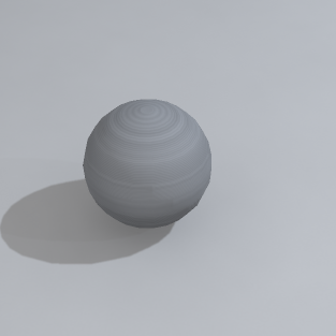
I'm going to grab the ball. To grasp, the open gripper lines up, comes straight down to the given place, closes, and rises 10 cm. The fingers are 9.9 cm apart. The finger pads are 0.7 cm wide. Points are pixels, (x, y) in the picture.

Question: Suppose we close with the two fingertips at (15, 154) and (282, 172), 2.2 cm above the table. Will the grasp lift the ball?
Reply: Yes
